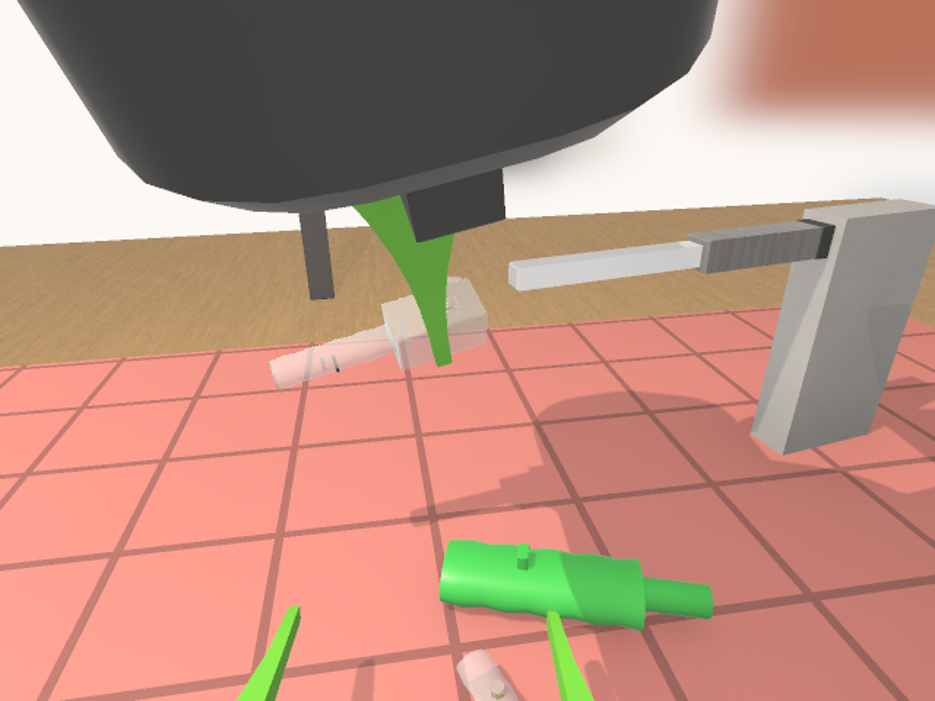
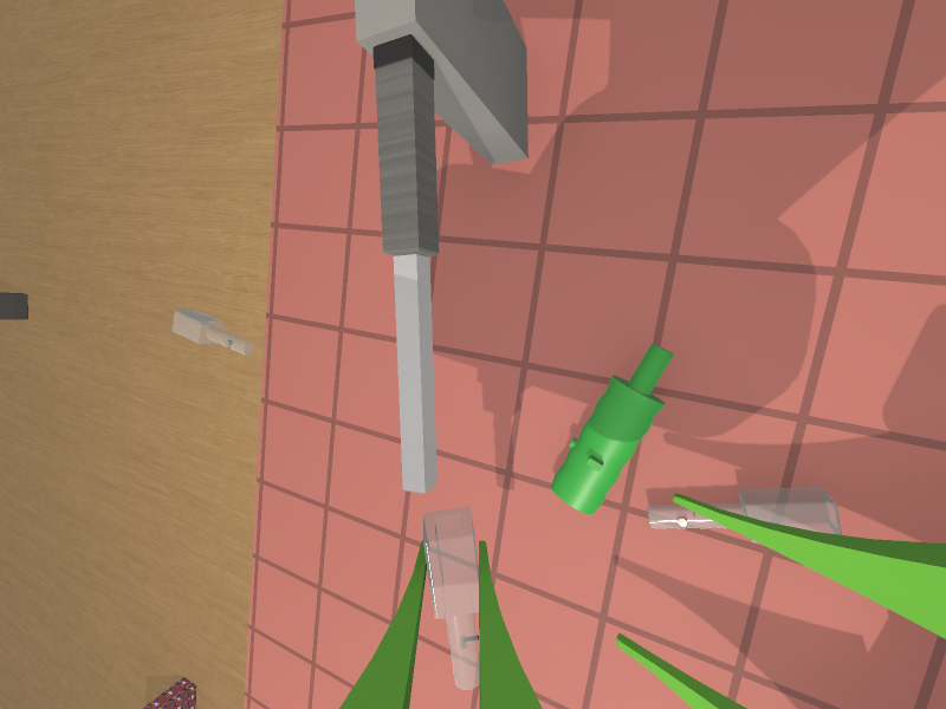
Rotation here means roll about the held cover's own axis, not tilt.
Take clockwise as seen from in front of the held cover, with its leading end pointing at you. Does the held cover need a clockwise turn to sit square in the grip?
Yes

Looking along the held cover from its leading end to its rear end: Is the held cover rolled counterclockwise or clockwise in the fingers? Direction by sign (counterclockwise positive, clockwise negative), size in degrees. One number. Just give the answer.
+6

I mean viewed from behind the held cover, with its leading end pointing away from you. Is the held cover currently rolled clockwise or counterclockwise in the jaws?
Clockwise

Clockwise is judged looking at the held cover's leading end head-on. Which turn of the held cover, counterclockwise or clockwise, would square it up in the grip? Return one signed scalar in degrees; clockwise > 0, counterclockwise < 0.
+6
